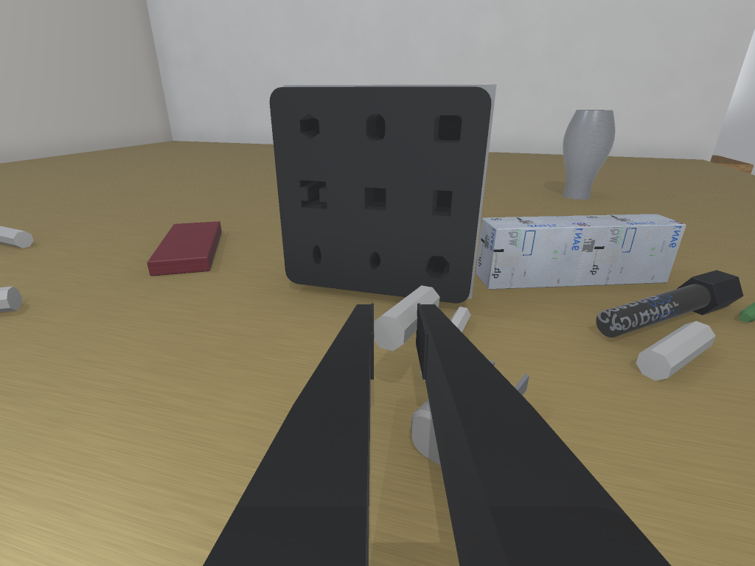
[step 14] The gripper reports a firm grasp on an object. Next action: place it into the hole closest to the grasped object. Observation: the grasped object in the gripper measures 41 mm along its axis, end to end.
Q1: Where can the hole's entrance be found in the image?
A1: (437, 267)

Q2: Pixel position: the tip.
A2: (425, 299)

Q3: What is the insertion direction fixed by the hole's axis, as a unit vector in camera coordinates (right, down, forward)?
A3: [0.26, -0.40, 0.88]

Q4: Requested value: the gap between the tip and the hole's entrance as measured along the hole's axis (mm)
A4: 36.6

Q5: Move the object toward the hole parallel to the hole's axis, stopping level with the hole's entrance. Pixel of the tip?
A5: (436, 267)

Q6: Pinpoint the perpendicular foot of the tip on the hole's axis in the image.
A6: (425, 299)

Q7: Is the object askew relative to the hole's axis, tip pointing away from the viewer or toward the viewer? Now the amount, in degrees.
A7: 6° away

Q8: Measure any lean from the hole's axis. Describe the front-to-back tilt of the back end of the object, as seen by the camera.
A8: Leaning toward the camera
